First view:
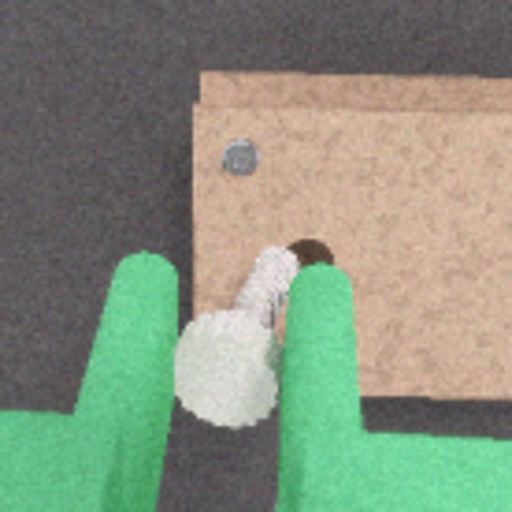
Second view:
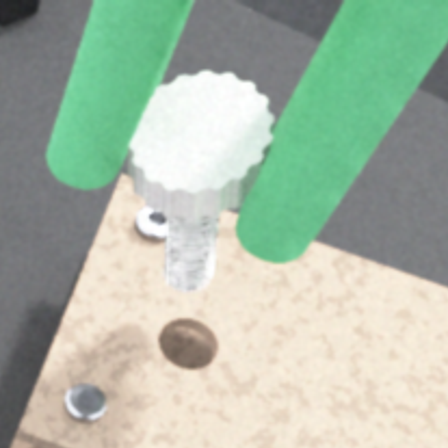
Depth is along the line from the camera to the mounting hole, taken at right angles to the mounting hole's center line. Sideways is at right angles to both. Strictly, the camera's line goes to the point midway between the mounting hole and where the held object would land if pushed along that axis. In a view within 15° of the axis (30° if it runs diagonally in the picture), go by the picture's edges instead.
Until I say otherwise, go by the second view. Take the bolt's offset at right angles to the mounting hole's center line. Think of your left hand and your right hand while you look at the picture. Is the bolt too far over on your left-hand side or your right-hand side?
It's too far over on the left-hand side.
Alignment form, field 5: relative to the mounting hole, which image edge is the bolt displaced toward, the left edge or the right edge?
Left edge
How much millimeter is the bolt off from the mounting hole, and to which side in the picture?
4 mm to the left
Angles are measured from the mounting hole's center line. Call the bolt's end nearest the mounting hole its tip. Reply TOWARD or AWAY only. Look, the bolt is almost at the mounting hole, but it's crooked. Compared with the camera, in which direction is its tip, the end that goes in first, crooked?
AWAY
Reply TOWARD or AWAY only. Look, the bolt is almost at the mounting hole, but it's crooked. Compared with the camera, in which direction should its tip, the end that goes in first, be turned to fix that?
TOWARD
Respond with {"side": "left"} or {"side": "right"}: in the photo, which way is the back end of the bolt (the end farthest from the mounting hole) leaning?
{"side": "left"}
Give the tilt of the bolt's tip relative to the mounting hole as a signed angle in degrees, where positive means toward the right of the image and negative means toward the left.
+12°
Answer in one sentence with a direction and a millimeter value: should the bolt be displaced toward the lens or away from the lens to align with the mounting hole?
It should be displaced 2 mm toward the lens.
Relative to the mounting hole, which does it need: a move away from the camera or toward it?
toward
